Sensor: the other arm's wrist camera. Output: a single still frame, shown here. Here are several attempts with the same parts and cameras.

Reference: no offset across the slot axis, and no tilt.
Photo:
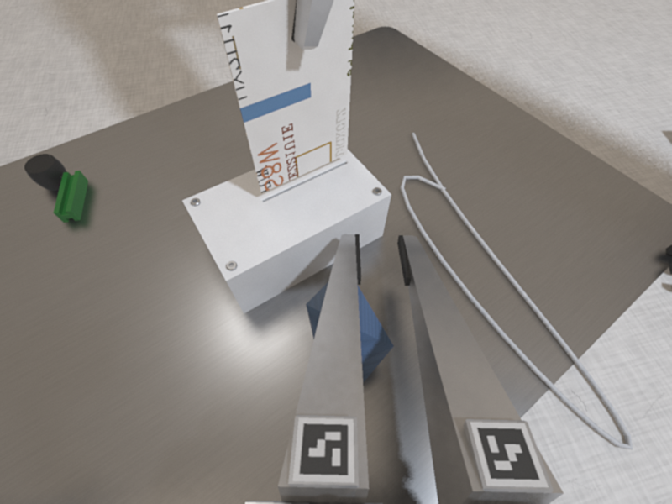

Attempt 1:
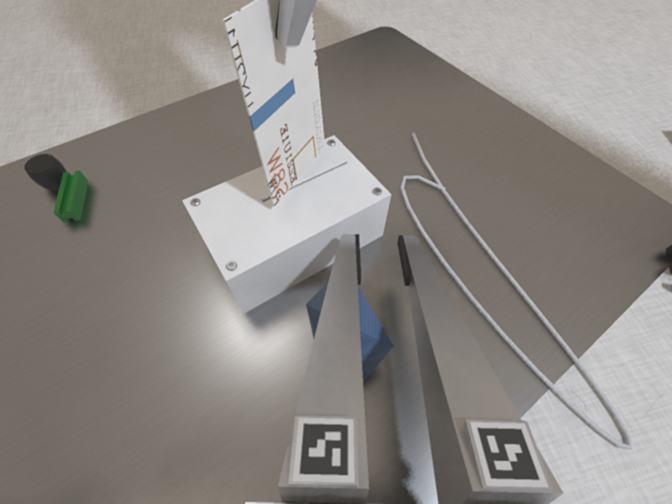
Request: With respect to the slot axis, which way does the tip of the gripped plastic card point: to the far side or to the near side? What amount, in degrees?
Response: near side, 5.6 deg
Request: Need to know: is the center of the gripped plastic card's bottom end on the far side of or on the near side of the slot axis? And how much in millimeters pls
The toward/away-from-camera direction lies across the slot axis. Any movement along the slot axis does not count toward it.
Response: far side, 1.3 mm
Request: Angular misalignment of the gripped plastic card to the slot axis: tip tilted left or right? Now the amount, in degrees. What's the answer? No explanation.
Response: right, 3.1 deg
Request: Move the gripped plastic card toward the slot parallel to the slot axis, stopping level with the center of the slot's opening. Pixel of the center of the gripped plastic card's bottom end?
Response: [301, 178]
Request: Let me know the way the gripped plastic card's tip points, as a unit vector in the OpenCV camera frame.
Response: [0.05, 0.62, 0.78]
